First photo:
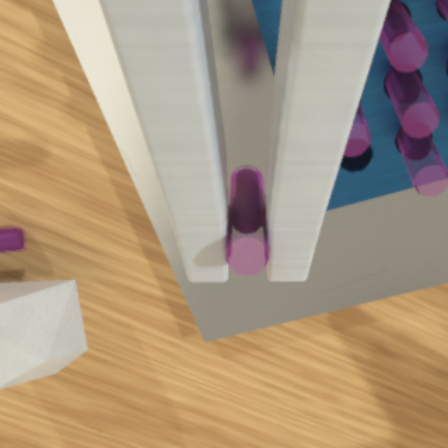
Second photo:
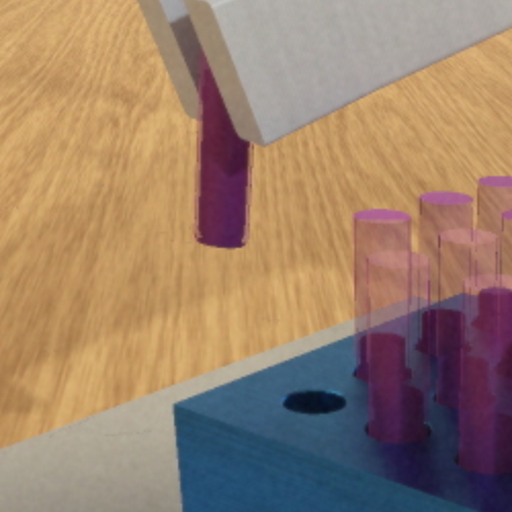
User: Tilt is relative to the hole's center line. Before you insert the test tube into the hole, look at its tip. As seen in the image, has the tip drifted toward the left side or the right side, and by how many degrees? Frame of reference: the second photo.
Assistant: The left side, 6.2 degrees
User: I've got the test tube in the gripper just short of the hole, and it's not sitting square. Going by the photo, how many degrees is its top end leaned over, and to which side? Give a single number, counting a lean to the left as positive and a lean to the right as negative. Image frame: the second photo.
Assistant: -6.2°
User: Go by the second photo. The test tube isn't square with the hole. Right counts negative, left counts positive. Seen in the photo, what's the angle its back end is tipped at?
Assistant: -6.2°
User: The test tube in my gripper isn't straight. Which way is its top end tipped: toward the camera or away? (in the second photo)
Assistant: Away from the camera.
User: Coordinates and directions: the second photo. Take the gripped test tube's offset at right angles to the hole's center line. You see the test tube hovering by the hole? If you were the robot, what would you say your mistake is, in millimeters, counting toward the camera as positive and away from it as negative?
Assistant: -26 mm
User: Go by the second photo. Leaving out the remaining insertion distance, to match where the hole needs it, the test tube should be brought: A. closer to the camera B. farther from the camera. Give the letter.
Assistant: A
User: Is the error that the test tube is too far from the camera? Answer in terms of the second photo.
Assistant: Yes
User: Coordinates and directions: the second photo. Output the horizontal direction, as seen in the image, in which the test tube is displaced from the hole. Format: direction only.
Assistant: left
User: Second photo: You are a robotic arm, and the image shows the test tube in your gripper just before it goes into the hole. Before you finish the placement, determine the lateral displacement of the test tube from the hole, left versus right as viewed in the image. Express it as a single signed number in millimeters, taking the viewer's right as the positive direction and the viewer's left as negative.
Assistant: -13 mm
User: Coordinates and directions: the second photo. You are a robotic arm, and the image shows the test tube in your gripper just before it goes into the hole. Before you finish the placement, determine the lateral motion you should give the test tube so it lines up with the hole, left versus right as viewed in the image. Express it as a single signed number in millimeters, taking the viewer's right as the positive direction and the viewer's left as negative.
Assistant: +13 mm
